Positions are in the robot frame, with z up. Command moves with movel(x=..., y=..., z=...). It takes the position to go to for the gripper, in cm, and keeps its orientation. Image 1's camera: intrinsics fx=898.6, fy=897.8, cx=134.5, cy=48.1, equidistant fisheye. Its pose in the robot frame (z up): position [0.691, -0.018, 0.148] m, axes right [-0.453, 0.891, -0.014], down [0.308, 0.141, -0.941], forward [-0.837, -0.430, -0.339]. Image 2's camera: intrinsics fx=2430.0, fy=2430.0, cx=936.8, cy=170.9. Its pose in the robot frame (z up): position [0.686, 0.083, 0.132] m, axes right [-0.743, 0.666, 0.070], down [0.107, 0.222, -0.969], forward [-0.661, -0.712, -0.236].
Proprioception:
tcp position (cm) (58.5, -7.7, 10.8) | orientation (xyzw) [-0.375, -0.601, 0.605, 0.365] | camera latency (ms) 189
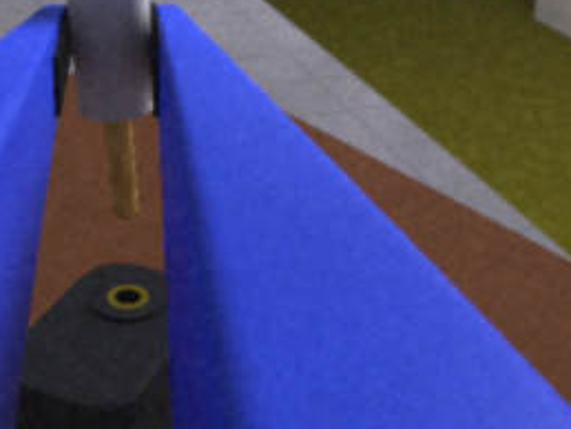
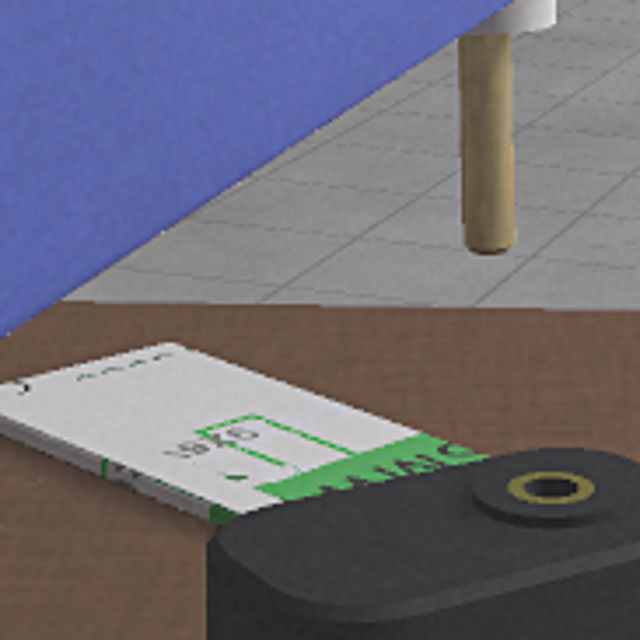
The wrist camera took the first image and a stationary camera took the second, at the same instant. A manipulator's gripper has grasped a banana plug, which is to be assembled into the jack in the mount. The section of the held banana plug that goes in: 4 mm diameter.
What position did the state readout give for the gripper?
(58.5, -7.7, 10.8)
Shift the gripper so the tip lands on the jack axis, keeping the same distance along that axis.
movel(x=57.5, y=-8.2, z=10.8)
